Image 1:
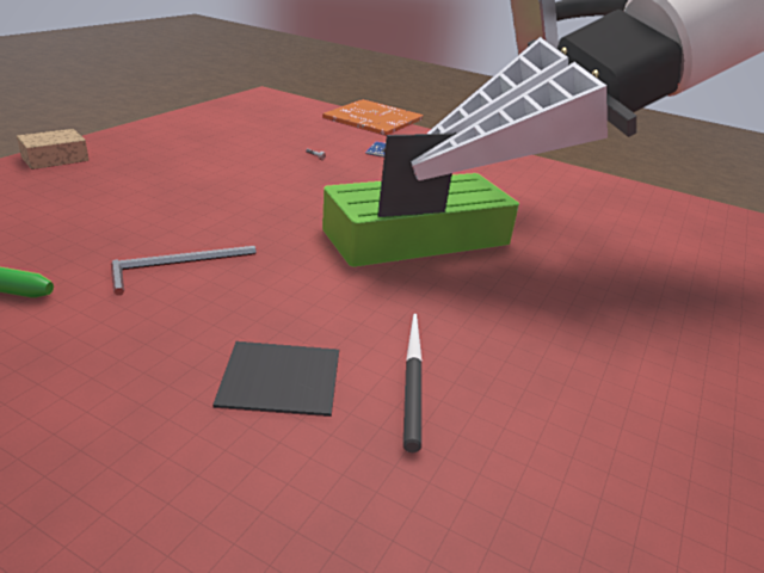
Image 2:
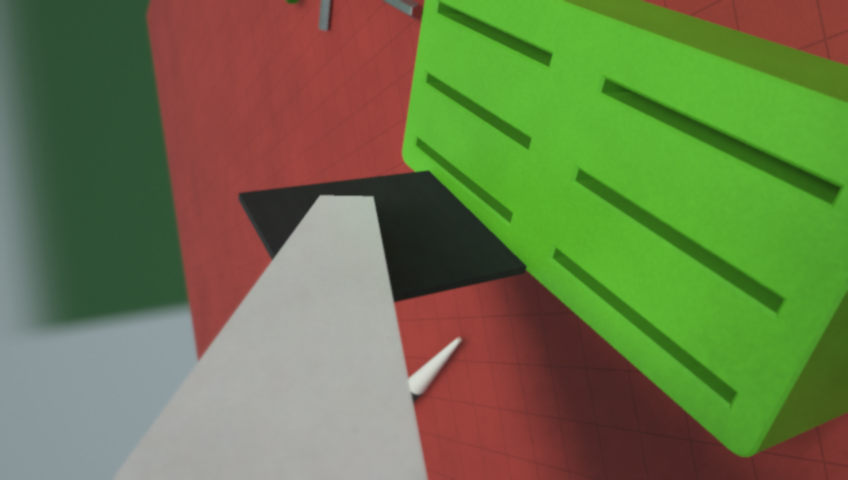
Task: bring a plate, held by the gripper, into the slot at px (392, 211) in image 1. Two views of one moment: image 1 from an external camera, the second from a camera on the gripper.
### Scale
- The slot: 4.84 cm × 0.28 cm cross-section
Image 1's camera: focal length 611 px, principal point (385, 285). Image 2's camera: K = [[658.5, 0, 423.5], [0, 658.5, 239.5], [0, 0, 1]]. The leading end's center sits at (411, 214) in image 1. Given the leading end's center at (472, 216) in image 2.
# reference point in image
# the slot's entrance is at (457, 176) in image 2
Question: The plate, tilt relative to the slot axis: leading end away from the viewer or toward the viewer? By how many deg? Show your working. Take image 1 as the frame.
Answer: If it were straight, the plate would be seen about 65° from end-on
It's seen about 63° from end-on
Its rear end leans 65 - 63 = 2° toward the viewer, so its leading end points away from the viewer
Answer: Away, 2 degrees
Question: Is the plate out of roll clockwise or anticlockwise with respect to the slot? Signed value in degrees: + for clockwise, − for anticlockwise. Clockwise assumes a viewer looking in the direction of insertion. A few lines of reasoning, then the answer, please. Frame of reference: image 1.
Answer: Across its leading end, its midline runs from (377, 216) to (444, 211)
Matched to the slot, that would run from (378, 218) to (443, 210)
So it's rolled about 3° clockwise
Answer: 3
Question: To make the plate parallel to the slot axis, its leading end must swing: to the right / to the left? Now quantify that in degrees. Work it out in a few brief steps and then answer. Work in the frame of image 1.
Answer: Leading end at (411, 214)
50 mm back along its center line: (422, 140)
If it were straight, that would be at (421, 139)
The difference has a component of 1.6 px to the right
At about 1.65 px/mm, that's 1.6 / 1.65 = 1.0 mm
Its rear end leans asin(1.0 / 50) = 1° that way, so its leading end points to the left
Answer: Right, 1 degree
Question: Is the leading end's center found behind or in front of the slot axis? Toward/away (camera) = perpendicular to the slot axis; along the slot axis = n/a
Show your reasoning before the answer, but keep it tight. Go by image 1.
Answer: Image 1: leading end at (411, 214), slot at (392, 211)
Image 2: leading end at (472, 216), slot at (457, 176)
Let g be the gap along the axis, d the offset away from image 1's camera, and s the offset to the right in image 1
s ≈ 12.4 mm
In image 1 it looks -0.2 mm out along the axis: 0.91 g + 0.42 d - 0.01 s = -0.2
In image 2 it looks -3.2 mm out along the axis: 0.84 g - 0.45 d - 0.3 s = -3.2
Solving: g = 0.2 mm, d = -0.7 mm
Answer: In front
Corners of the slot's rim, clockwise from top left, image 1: (357, 214), (424, 207), (426, 209), (359, 216)
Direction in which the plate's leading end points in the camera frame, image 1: [-0.11, 0.83, 0.55]
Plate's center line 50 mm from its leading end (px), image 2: (285, 247)
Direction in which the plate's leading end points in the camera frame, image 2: [0.87, -0.15, 0.47]
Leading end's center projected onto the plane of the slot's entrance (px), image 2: (473, 216)
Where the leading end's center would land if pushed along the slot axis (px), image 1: (411, 214)
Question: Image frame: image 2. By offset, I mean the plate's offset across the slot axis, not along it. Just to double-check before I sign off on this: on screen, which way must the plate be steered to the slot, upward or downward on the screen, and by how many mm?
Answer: Upward, 11.0 mm
